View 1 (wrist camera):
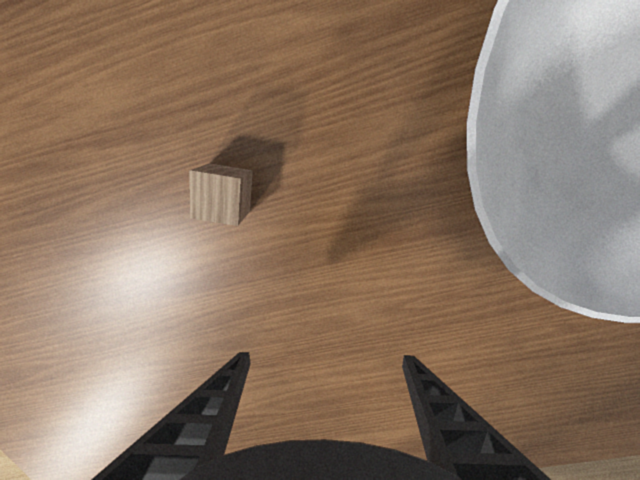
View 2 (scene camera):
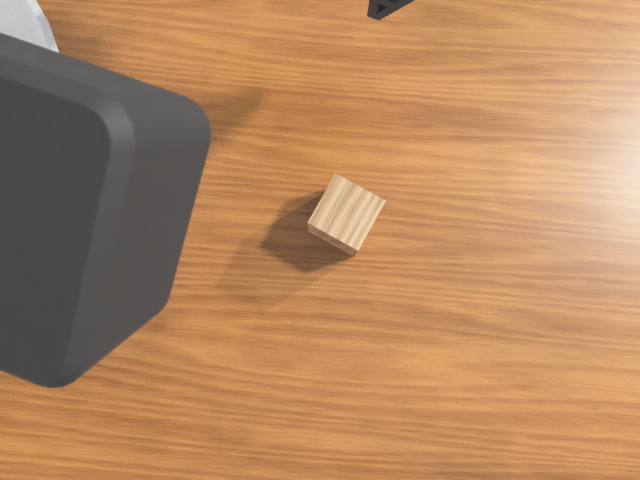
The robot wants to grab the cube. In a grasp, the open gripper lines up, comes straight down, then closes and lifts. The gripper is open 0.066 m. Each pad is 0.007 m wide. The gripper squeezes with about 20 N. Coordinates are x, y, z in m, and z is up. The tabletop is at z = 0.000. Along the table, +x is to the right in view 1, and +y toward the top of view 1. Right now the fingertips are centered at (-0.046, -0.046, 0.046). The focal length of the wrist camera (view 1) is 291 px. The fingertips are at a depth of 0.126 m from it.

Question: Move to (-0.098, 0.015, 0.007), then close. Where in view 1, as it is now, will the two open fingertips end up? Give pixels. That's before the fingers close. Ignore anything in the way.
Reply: (153, 196) and (289, 197)

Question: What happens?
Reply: It's held firmly, and lifts cleanly.
